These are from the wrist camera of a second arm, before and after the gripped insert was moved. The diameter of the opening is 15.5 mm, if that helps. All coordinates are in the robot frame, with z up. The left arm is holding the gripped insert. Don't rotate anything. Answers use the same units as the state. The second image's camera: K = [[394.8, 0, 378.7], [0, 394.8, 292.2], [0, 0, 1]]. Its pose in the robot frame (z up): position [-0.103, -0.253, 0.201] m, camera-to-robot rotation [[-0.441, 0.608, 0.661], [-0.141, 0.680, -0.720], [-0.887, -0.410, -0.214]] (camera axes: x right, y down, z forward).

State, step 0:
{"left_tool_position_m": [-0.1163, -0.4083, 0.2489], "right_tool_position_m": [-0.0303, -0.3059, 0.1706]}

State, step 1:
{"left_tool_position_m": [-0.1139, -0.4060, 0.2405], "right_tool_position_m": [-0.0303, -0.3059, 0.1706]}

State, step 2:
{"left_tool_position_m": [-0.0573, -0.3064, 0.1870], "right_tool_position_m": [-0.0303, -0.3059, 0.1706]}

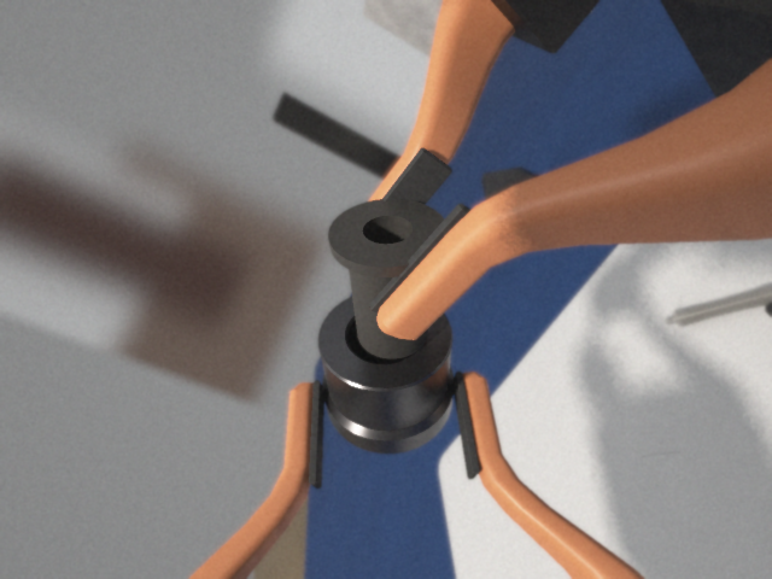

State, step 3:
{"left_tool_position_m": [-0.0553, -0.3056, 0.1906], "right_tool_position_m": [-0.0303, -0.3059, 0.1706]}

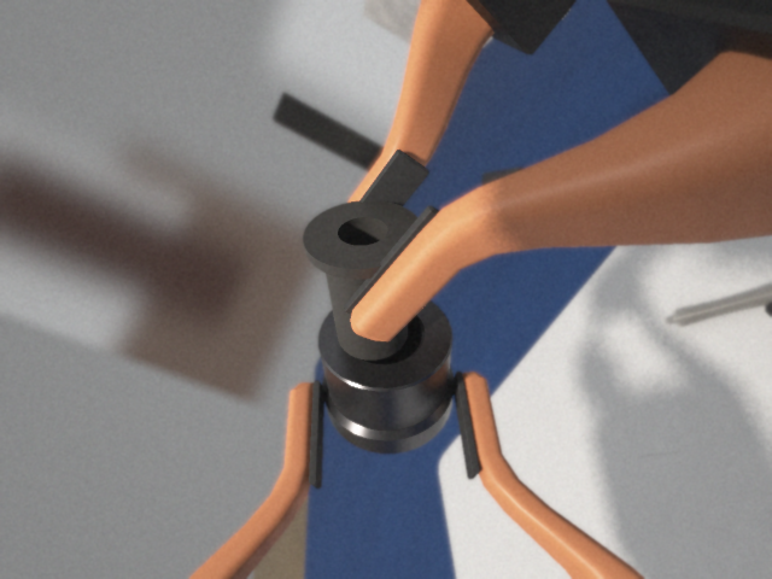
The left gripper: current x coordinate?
-0.0553 m
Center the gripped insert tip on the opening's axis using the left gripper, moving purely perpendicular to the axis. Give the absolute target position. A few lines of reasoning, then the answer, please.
Now at [-0.0553, -0.3056, 0.1906]
Move by [-0.0012, -0.0003, -0.0022]
x: -0.0553 - 0.0012 = -0.0565
y: -0.3056 - 0.0003 = -0.3059
z: 0.1906 - 0.0022 = 0.1884
=> [-0.0565, -0.3059, 0.1884]
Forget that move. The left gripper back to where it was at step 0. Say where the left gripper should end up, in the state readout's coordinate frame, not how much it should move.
[-0.1163, -0.4083, 0.2489]
